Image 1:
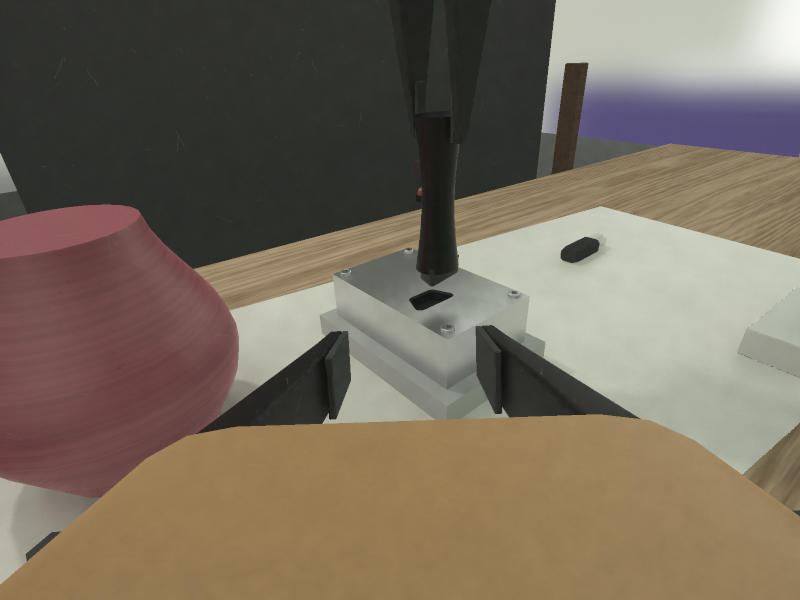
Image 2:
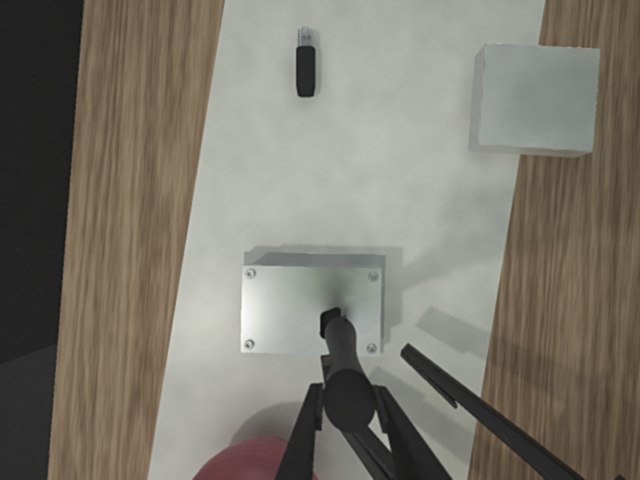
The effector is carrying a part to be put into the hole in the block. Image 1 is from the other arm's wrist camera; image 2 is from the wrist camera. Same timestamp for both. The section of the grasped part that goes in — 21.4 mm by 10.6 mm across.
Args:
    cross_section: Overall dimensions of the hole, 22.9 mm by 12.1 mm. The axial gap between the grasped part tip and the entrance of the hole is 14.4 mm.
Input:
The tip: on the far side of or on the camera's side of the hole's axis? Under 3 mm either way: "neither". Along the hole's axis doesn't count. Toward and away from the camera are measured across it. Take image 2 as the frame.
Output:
neither

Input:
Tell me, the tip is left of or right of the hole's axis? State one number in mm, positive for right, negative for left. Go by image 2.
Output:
6.0

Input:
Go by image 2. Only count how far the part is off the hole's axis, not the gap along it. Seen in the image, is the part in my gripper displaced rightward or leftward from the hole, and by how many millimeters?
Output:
Rightward, 6.0 mm

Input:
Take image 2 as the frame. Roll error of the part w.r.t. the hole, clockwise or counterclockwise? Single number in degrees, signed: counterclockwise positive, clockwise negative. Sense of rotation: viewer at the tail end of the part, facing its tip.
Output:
9

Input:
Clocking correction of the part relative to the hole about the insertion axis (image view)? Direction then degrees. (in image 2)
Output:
CW 9 deg

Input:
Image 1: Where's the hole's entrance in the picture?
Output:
[428, 298]

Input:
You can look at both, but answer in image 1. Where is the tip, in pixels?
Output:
[437, 276]

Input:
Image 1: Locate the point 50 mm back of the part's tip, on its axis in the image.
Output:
[438, 170]

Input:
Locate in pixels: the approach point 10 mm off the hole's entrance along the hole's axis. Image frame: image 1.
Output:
[428, 280]

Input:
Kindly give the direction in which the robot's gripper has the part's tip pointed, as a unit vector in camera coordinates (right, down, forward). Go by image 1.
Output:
[0.03, 0.88, 0.48]

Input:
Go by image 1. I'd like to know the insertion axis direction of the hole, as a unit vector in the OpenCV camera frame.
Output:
[0.03, 0.88, 0.48]

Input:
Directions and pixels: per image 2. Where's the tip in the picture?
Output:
[340, 333]

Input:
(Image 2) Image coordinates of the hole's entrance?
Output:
[330, 325]

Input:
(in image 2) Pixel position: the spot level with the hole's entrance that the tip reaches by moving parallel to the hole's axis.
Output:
[339, 325]

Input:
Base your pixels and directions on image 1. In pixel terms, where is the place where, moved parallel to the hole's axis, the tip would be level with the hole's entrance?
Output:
[437, 302]
